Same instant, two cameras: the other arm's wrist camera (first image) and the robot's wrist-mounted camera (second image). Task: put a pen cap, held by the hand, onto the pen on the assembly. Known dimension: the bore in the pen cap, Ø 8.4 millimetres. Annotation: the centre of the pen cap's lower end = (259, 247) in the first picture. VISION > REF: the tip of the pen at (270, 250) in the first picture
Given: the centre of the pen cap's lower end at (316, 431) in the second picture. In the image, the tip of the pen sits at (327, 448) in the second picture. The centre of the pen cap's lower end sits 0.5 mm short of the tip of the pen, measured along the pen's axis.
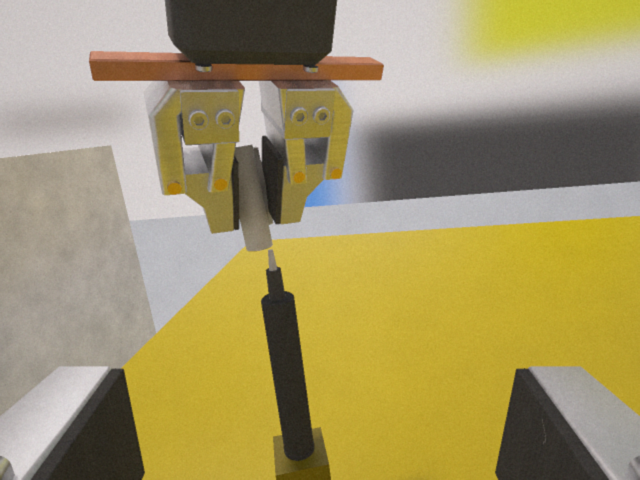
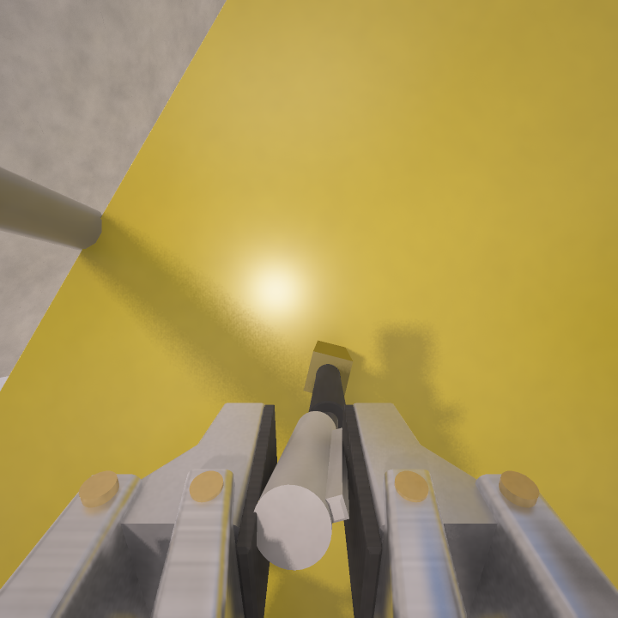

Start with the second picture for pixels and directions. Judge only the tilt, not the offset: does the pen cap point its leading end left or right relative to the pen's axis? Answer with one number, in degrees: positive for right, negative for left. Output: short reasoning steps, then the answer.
Leading end at (316, 431)
30 mm back along its center line: (301, 486)
If it were straight, that would be at (309, 497)
The difference has a component of 7.9 px left
At about 5.8 px/mm, that's 7.9 / 5.8 = 1.4 mm
Its rear end leans asin(1.4 / 30) = 3° that way, so its leading end points right
So: 3

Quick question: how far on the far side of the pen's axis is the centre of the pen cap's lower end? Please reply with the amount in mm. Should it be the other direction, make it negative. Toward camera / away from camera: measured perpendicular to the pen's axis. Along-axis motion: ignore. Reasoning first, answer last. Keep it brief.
The second picture: leading end at (316, 431), pen at (327, 448)
The first picture: leading end at (259, 247), pen at (270, 250)
Let g be the gap along the axis, d the offset away from the second picture's camera, and s the offset to the right in the second picture
s ≈ -3.4 mm
In the second picture it looks -4.1 mm out along the axis: 0.39 g + 0.92 d + 0.04 s = -4.1
In the first picture it looks 1.6 mm out along the axis: 0.96 g - 0.28 d + 0.05 s = 1.6
Solving: g = 0.5 mm, d = -4.5 mm
So: -4.5

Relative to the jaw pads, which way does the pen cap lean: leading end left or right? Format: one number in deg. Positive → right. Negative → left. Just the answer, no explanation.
6

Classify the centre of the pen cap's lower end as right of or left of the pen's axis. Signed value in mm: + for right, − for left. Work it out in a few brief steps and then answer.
Leading end at (316, 431), pen at (327, 448)
Gap along the axis ≈ 0.5 mm
Pushed straight on, it lands at (316, 431)
Its miss has a component of 12.6 px left
Scale that way ≈ 3.71 px/mm
Offset = 12.6 / 3.71 = 3.4 mm
So: -3.4

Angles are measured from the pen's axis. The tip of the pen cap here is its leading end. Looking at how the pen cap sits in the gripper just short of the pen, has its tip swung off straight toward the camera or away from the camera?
Its tip has swung 3° away from the camera.

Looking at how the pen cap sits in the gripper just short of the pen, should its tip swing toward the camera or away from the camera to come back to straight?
Its tip should swing 3° toward the camera.

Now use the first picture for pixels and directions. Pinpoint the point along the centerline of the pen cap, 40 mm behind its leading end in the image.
(239, 150)

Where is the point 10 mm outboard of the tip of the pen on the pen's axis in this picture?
(266, 226)

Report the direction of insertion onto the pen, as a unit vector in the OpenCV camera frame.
[0.11, 0.96, 0.28]

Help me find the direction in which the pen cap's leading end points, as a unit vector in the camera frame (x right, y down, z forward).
[0.17, 0.96, 0.24]

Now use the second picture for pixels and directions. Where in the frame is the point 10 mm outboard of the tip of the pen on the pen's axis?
(327, 467)

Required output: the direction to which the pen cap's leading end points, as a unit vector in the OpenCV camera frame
[0.10, 0.08, 0.99]

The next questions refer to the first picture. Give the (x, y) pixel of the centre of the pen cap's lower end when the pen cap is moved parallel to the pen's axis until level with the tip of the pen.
(259, 248)

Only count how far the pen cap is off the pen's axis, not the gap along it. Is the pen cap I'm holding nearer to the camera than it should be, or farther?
It's farther than it should be.
